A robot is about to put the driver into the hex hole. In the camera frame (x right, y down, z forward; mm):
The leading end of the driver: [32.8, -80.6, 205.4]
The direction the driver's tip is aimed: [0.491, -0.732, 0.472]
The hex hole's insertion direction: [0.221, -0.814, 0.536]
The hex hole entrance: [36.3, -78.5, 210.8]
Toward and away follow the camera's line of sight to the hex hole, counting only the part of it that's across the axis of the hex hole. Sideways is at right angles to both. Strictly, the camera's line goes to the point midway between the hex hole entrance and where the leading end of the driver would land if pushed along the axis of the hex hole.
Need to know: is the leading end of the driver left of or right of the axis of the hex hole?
left

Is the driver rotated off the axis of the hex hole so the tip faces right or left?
right

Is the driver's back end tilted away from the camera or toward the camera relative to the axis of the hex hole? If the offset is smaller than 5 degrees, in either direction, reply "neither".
neither

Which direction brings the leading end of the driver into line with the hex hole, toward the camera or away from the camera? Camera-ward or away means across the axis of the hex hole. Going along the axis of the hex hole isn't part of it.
away
